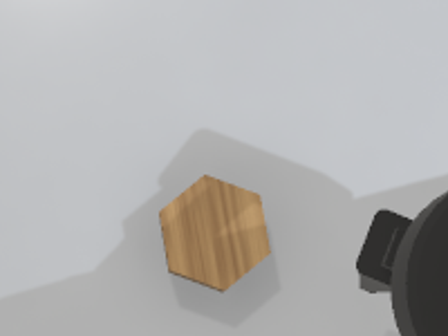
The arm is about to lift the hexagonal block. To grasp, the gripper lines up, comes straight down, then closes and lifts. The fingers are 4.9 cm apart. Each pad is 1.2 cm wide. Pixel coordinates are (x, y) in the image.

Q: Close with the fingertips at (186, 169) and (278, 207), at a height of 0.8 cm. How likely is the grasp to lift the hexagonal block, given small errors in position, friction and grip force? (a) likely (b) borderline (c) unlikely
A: b
